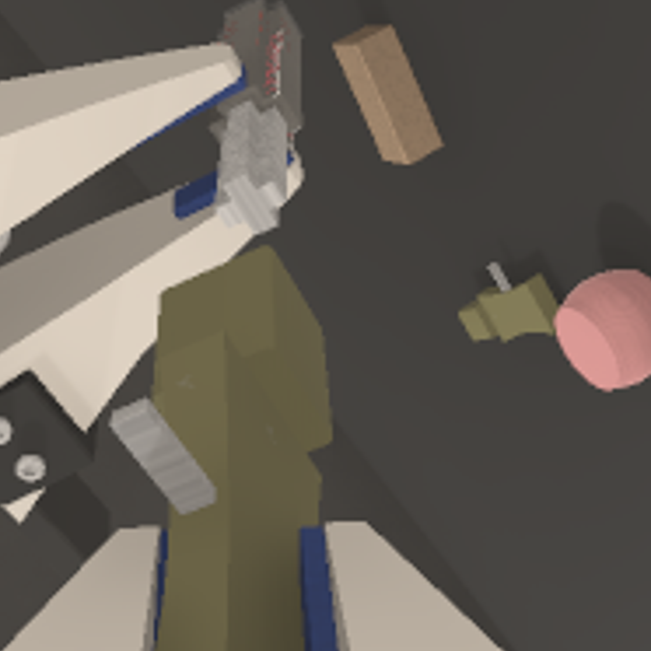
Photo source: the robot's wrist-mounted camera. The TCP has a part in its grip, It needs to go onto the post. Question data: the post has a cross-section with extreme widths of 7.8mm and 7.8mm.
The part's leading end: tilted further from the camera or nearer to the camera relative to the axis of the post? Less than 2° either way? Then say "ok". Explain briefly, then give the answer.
If it were straight, the part would be seen about 35° from end-on
It's seen about 36° from end-on
Its back end leans 36 - 35 = 1° further from the camera, so its leading end points nearer to the camera
Final answer: ok
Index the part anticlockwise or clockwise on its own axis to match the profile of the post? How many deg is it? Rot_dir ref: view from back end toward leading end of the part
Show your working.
Across its leading end, its midline runs from (187, 335) to (298, 288)
Matched to the post, that would run from (188, 337) to (297, 286)
So it's rolled about 2° clockwise
Final answer: anticlockwise, 2°
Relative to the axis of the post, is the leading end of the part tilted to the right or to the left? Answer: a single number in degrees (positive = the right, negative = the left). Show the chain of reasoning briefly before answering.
Leading end at (242, 312)
30 mm back along its center line: (245, 537)
If it were straight, that would be at (229, 534)
The difference has a component of 16.0 px to the right
At about 12.82 px/mm, that's 16.0 / 12.82 = 1.2 mm
Its back end leans asin(1.2 / 30) = 2° that way, so its leading end points to the left
Final answer: -2
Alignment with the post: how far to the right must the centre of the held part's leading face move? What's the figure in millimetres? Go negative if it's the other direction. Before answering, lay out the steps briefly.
Leading end at (242, 312), post at (250, 205)
Gap along the axis ≈ 27.0 mm
Pushed straight on, it lands at (249, 178)
Its miss has a component of 2.2 px to the left
Scale that way ≈ 8.68 px/mm
Offset = 2.2 / 8.68 = 0.3 mm
Final answer: 0.3
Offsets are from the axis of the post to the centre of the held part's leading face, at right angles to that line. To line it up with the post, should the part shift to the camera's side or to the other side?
the other side
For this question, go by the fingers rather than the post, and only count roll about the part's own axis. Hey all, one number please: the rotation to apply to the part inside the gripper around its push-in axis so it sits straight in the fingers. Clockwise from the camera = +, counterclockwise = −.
27°
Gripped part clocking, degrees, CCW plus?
+27°
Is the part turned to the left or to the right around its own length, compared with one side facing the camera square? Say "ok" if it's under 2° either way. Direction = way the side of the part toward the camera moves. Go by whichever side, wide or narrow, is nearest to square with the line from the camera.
left
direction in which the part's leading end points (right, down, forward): [-0.03, -0.72, 0.69]
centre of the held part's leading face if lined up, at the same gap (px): (243, 342)
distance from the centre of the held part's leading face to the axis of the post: 3.6 mm
